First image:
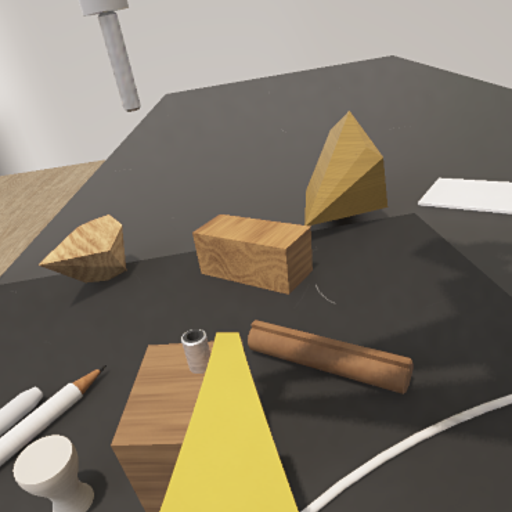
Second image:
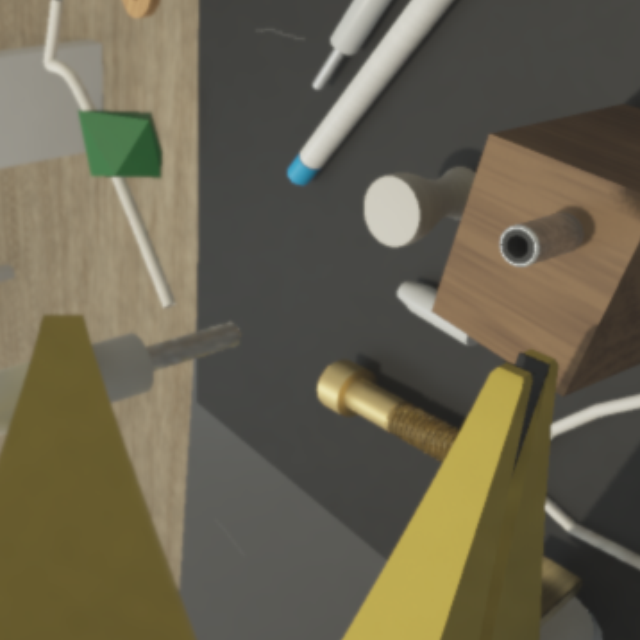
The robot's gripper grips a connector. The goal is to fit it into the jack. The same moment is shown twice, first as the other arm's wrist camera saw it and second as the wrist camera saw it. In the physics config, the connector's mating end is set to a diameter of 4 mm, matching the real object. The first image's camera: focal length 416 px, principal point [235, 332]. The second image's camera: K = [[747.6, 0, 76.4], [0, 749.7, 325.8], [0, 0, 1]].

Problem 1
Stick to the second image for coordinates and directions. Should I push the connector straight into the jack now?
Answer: Yes. It's lined up and straight, so slide it straight in.
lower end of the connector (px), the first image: [133, 110]
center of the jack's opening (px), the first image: [193, 336]
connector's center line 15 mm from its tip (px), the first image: [111, 30]
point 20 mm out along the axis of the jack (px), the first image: [179, 283]
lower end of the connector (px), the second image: [235, 333]
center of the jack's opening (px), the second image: [517, 246]
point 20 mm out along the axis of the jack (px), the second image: [442, 269]
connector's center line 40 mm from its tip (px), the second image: [3, 403]
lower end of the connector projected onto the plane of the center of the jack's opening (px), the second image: [517, 246]
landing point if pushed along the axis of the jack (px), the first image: [193, 336]
